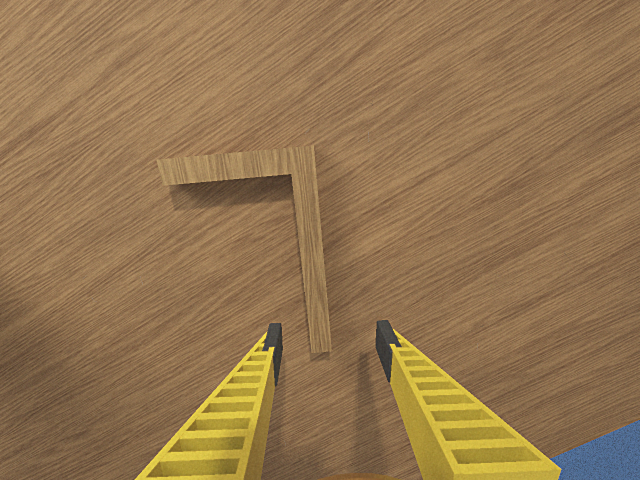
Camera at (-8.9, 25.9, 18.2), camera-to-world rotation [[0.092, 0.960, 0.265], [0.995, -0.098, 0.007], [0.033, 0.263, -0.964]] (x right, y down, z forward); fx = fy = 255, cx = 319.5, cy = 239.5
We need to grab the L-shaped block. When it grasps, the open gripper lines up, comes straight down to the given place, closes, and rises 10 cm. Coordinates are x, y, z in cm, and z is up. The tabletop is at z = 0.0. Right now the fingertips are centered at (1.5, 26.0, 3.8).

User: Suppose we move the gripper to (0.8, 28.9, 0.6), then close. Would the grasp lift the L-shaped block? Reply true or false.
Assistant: false

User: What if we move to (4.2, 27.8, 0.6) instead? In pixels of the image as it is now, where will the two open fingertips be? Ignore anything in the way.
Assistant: (313, 337) and (388, 335)

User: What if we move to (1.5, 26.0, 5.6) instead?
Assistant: (279, 355) and (383, 352)
